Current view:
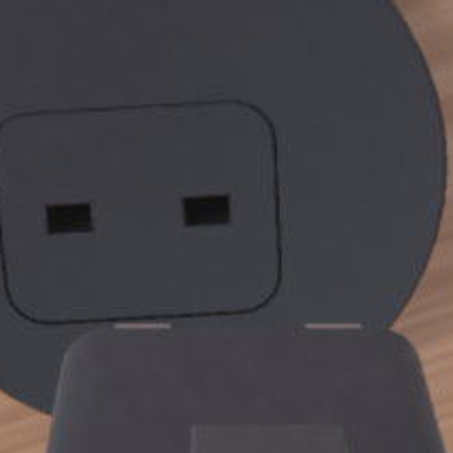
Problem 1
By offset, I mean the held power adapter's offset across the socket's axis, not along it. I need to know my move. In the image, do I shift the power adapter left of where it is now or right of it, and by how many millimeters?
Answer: Left of it, 13.6 mm
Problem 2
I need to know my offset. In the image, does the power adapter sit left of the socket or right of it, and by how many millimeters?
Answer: Right of it, 13.6 mm
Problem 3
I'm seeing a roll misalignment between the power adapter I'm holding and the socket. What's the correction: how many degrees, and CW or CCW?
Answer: 3° CCW
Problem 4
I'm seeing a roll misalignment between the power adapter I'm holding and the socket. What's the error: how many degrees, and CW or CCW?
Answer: 3° CW
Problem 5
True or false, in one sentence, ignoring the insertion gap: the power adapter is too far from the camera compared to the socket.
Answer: False, it is not too far from the camera.
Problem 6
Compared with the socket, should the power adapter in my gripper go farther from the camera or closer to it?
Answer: It should go farther from the camera.
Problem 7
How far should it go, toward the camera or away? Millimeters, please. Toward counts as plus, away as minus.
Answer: -9.9 mm
